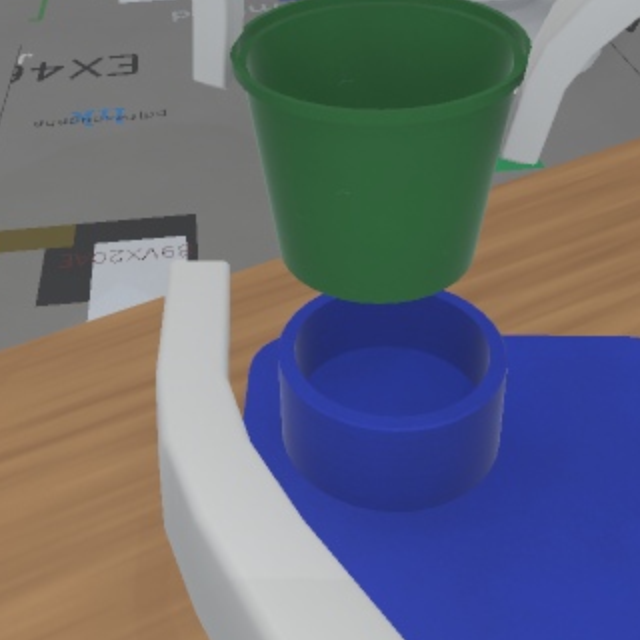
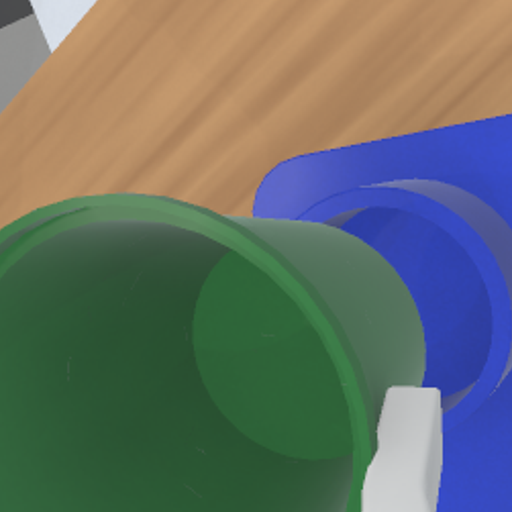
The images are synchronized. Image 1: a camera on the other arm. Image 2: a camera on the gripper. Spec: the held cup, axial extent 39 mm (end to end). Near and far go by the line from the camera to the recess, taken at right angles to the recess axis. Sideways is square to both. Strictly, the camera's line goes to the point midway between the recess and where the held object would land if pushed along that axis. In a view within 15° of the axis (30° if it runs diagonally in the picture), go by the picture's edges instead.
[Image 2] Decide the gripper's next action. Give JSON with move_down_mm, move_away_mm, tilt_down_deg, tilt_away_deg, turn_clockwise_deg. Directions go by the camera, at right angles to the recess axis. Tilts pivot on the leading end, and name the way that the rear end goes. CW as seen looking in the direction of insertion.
{"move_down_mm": 2.6, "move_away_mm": -2.2, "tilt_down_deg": 0, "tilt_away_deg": 0, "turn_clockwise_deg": 0}
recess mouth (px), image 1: (391,347)
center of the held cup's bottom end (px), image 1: (376,243)
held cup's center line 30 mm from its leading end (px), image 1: (377,93)
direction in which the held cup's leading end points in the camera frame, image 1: [0.06, 0.84, 0.54]
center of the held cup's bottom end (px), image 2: (305,345)
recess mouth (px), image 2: (382,320)
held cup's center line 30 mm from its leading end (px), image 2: (188,411)
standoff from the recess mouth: 23 mm
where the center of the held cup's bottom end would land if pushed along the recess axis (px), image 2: (363,312)
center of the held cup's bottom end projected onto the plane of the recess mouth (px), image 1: (375,341)
